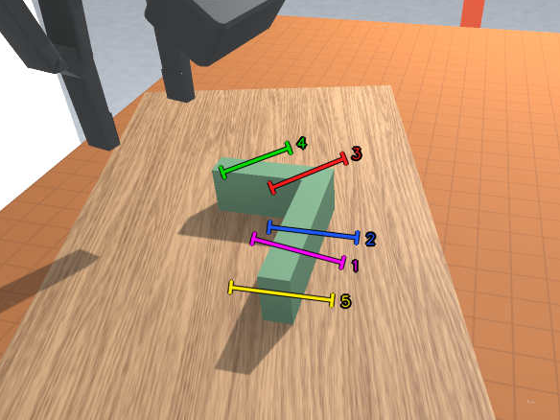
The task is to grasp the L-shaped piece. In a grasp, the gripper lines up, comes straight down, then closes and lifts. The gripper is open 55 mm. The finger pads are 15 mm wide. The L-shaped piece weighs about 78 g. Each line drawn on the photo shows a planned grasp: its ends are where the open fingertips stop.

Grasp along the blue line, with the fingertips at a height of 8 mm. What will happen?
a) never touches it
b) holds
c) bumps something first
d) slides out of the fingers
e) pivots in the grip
b
